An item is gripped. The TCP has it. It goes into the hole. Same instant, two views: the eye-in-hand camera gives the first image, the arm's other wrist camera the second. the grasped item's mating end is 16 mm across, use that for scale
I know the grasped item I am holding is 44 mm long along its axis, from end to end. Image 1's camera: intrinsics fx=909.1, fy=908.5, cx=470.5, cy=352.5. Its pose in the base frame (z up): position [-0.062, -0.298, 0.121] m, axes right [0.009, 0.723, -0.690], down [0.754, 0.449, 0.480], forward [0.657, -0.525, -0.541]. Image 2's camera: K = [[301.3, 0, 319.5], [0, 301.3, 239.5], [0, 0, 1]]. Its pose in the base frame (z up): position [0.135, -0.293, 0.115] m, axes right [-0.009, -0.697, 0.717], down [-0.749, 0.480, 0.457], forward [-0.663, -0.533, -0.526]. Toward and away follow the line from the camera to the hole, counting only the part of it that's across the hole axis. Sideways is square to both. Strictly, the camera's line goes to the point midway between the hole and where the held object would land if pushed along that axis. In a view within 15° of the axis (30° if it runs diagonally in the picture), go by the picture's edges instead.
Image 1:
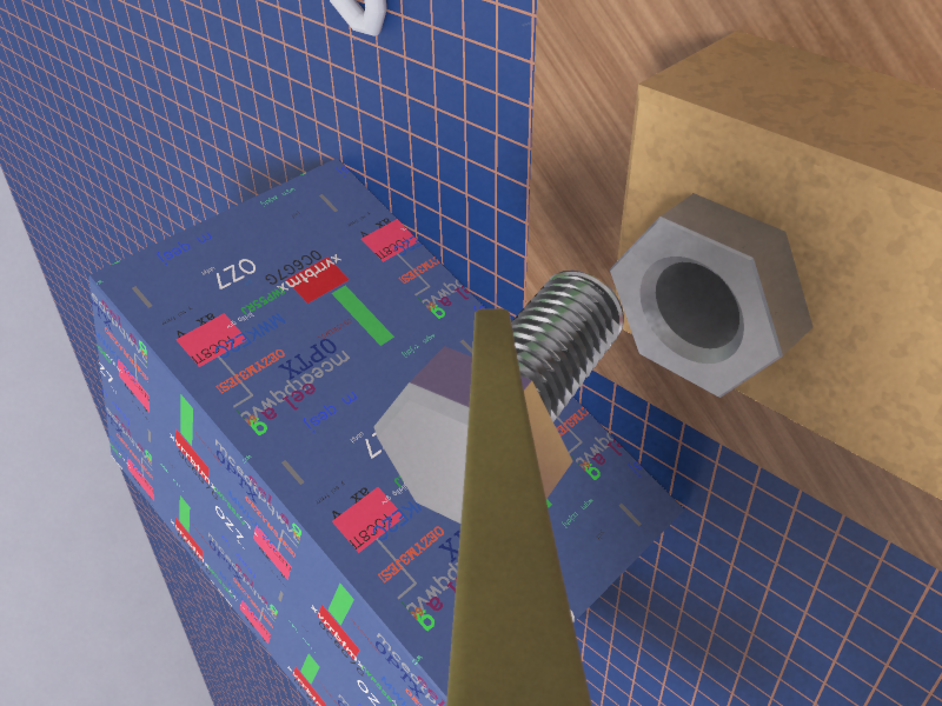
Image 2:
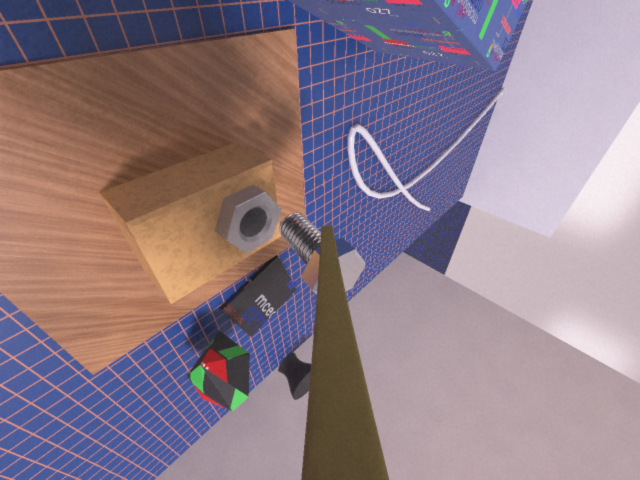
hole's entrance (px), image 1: (689,311)
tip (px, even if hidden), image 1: (584,307)
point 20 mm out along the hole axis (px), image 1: (621,366)
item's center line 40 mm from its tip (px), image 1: (464,451)
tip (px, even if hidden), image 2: (292,225)
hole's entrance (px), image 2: (256,224)
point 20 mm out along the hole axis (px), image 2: (281,241)
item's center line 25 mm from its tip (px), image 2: (318,252)
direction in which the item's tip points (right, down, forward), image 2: [-0.55, -0.55, 0.63]
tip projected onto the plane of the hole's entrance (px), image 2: (276,214)
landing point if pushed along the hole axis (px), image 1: (628,275)

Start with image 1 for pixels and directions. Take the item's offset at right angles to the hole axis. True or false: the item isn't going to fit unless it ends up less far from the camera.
True

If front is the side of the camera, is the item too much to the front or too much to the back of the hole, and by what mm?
Too much to the back, 6.4 mm.

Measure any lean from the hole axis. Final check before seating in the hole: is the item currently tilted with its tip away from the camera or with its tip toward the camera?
It is tilted with its tip 7° away from the camera.

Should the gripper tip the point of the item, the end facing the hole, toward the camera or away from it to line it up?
Toward the camera

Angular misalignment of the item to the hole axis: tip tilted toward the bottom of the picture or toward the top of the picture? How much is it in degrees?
up, 10 degrees

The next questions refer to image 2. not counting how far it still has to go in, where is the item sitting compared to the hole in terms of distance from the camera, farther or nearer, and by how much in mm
farther, 8.8 mm

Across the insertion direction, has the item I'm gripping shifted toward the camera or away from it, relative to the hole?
It has shifted away from the camera.

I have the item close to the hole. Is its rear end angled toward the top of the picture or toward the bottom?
Bottom
